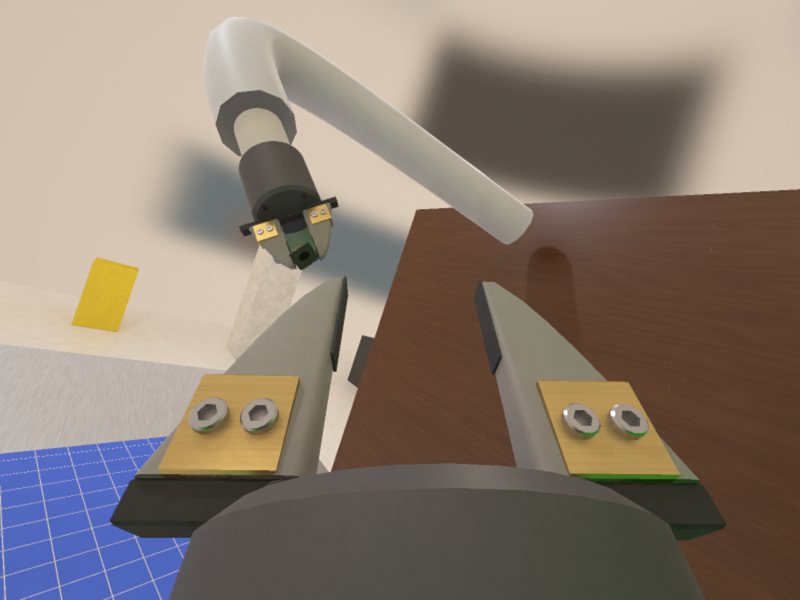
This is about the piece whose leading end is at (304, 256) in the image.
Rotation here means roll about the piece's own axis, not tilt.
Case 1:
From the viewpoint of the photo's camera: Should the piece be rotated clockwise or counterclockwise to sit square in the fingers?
Clockwise
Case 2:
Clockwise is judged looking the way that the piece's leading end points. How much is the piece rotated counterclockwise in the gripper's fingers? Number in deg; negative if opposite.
-16
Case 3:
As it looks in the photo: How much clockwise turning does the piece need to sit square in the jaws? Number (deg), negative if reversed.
16
